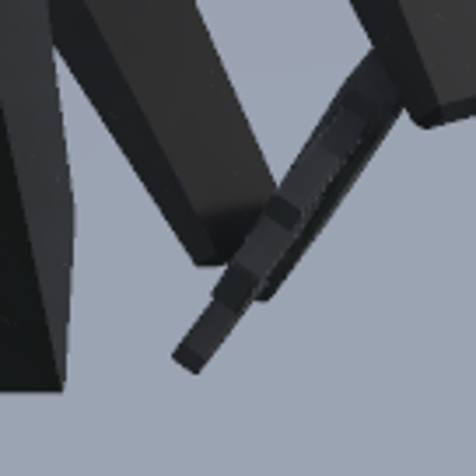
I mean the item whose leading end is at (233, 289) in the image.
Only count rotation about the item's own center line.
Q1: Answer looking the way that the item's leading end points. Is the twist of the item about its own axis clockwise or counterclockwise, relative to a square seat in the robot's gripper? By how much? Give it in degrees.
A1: Clockwise, 18°
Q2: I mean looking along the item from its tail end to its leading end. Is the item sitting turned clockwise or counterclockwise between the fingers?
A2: Clockwise
